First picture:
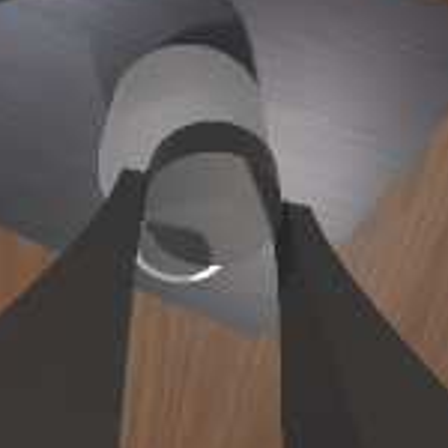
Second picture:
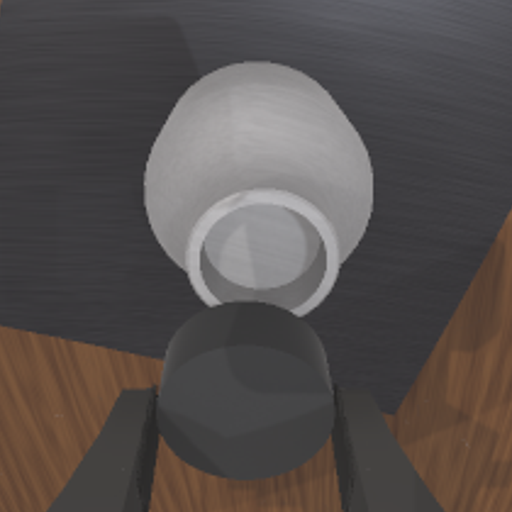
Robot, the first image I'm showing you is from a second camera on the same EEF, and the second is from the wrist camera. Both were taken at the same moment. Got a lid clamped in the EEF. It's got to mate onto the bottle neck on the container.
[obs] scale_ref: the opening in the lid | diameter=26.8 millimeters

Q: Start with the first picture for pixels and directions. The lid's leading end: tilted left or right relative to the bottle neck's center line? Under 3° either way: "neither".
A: neither
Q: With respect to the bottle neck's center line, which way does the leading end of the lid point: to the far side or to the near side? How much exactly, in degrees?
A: 0.0°
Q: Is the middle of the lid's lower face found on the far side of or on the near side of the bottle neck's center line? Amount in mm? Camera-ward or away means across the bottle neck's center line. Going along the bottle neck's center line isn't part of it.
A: 20.5 mm to the near side
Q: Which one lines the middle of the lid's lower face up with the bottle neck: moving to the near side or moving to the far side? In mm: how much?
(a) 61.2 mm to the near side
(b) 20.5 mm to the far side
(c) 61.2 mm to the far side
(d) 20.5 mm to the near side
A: b
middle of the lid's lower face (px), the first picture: (212, 177)
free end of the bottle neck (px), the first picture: (179, 244)
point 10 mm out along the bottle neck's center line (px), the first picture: (178, 270)
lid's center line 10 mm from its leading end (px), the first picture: (212, 202)
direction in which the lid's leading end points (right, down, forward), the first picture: [0.00, -0.51, 0.86]
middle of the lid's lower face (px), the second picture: (245, 370)
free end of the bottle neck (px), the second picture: (263, 262)
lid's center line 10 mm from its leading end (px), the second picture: (245, 405)
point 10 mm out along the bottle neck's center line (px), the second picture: (264, 291)
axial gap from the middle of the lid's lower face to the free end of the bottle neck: 1.2 mm
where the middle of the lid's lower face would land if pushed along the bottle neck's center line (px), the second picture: (245, 366)
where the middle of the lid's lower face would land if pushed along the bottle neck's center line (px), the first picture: (212, 175)
